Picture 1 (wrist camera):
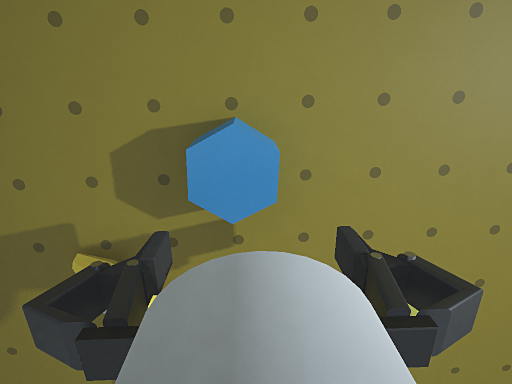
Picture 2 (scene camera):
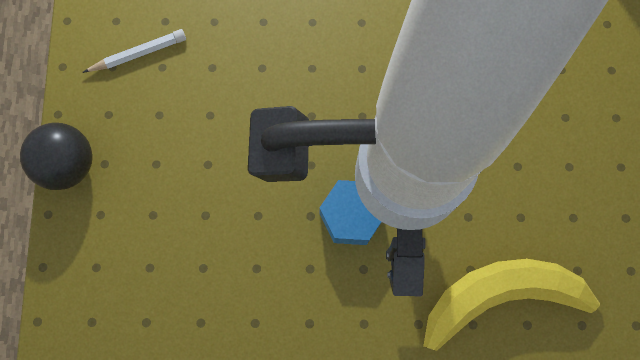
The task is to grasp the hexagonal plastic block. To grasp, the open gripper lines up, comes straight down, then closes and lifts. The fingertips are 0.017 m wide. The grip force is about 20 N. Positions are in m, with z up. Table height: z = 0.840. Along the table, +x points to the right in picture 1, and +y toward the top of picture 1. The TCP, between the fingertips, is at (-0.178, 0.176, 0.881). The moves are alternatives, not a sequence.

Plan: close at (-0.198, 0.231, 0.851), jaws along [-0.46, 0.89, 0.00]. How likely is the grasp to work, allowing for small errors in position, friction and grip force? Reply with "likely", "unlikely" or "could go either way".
could go either way

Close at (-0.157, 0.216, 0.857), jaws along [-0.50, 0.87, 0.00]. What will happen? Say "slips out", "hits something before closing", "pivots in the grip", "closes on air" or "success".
slips out

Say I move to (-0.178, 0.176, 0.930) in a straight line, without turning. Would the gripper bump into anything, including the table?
No

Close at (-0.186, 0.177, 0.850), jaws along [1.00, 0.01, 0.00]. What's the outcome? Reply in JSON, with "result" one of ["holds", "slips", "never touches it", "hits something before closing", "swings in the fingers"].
{"result": "slips"}

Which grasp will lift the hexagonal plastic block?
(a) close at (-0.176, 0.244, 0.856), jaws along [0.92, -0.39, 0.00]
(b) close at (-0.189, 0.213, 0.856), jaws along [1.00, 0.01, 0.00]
(b)

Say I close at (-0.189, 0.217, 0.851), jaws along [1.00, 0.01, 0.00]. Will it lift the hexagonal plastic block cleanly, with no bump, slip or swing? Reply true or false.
true

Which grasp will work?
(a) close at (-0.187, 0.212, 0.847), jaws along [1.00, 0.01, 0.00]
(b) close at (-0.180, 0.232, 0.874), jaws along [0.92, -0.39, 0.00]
(a)

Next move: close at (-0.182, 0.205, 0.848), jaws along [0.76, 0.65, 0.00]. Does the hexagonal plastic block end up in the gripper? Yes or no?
Yes

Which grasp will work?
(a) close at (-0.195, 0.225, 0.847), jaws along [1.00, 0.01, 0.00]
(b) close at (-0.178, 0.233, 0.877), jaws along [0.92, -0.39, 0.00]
(a)

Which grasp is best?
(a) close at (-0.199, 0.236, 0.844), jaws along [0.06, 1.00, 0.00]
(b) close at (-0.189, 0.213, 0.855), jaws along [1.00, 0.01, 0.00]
(b)

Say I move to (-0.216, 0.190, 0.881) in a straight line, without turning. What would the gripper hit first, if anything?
Nothing

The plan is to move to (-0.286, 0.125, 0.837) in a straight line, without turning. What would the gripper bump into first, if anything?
The banana

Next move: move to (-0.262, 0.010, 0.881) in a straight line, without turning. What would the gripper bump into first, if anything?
Nothing
